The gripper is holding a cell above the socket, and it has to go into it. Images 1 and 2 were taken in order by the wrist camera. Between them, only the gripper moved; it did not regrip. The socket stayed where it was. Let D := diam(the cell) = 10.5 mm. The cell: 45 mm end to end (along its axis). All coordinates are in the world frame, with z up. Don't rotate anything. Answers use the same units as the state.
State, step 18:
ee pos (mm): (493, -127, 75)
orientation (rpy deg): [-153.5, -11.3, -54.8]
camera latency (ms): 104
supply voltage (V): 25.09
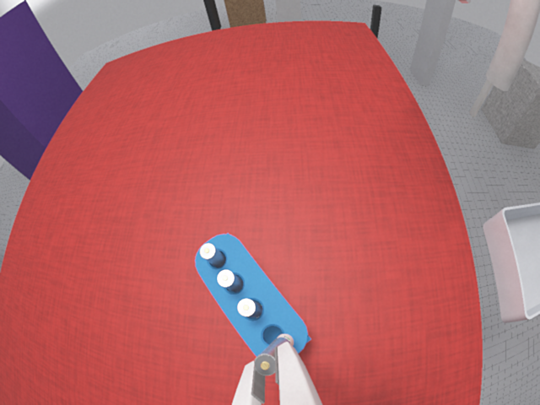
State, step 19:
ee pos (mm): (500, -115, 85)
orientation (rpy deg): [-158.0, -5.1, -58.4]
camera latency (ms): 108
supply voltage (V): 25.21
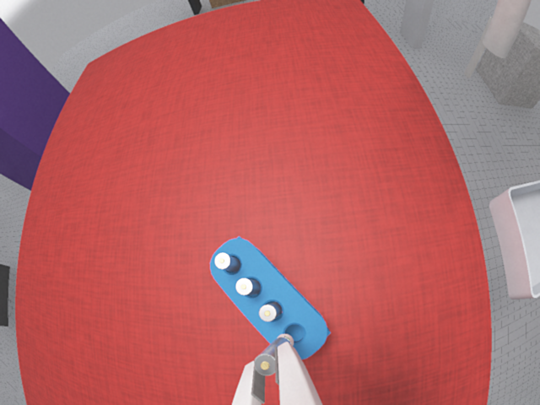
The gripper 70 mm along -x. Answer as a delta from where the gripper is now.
(-70, 0, 0)
